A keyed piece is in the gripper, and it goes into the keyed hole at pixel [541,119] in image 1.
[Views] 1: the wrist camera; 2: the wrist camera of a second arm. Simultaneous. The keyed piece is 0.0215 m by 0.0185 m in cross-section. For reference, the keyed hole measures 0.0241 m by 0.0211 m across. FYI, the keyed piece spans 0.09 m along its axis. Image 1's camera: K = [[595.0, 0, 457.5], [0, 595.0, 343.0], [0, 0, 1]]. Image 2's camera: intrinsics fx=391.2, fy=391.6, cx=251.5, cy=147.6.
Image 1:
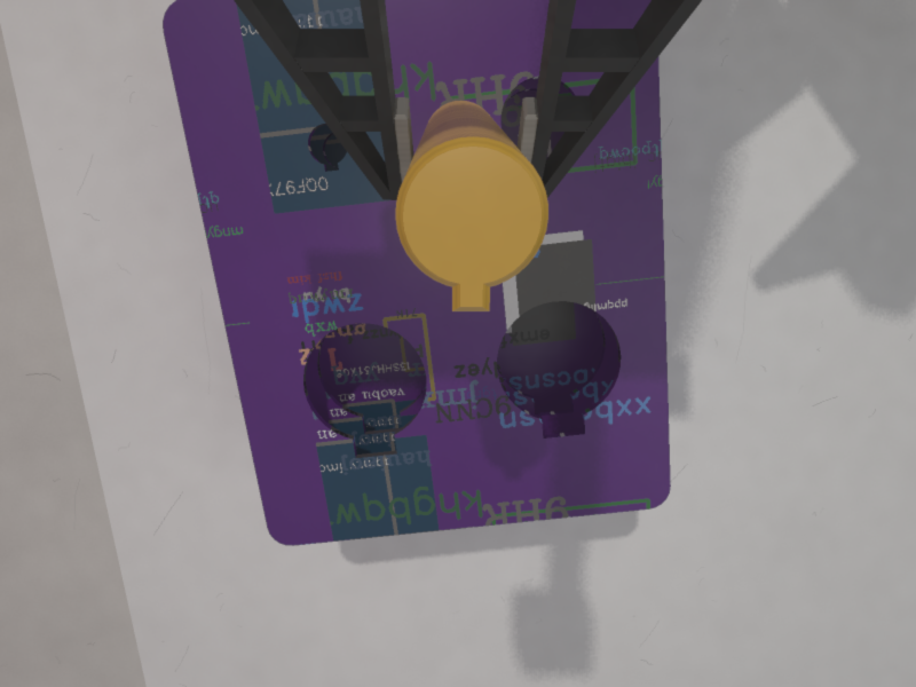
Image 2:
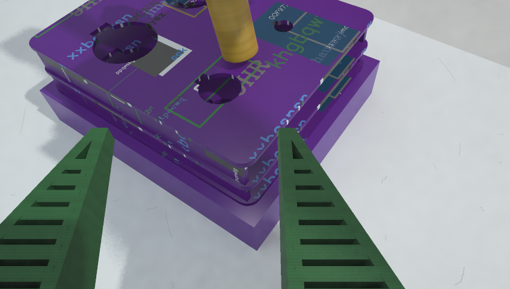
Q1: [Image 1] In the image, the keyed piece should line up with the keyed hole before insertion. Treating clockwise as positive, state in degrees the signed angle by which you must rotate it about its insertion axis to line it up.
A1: -6.4°
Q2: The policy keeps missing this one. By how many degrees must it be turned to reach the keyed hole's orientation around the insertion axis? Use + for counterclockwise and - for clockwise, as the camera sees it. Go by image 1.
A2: 6.4°
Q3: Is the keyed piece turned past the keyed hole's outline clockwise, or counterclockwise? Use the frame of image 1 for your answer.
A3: clockwise
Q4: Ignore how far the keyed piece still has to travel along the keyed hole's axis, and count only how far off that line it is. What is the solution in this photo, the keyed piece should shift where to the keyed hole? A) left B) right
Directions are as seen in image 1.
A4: B
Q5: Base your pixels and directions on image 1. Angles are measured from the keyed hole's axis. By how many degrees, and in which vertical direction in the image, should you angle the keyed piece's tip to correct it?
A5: 10.9° down
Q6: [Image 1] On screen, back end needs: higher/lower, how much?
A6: Higher, 10.9°
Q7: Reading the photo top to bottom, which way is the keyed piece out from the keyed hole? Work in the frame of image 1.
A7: Toward the bottom
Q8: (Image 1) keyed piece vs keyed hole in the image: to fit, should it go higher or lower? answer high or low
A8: high
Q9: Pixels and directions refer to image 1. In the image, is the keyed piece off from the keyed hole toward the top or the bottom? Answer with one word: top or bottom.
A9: bottom
